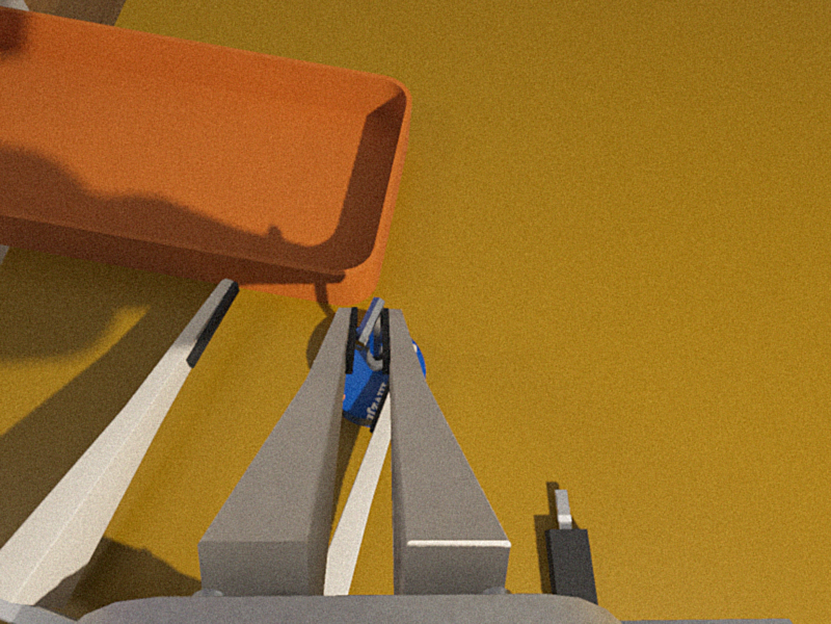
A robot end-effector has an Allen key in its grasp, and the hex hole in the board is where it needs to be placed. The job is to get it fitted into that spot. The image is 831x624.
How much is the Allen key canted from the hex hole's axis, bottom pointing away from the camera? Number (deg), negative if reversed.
-0.1

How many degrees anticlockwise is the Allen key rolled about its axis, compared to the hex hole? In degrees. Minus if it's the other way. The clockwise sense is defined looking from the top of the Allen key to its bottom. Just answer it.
0.0

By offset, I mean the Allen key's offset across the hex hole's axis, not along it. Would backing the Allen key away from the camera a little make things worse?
No

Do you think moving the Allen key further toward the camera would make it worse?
Yes

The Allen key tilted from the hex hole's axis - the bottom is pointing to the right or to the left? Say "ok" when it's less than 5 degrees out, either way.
ok
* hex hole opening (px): (377, 355)
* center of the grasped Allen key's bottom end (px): (375, 351)
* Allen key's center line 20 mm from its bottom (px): (376, 330)
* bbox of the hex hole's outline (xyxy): [372, 350, 383, 360]
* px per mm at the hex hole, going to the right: 2.6
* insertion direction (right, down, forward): [-0.08, 0.43, 0.90]
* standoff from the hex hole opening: 9 mm
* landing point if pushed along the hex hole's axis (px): (375, 359)
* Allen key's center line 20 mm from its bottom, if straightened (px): (376, 330)
